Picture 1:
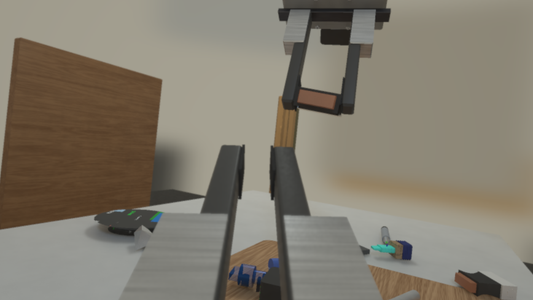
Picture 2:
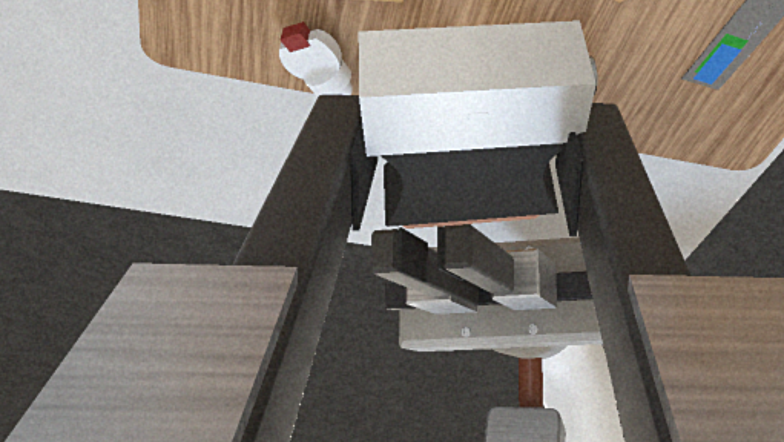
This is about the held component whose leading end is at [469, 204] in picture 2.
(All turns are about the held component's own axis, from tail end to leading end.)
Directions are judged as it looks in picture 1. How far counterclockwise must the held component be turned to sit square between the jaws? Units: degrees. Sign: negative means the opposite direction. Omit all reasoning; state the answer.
7
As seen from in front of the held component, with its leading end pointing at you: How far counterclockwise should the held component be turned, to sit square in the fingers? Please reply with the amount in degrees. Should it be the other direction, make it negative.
7
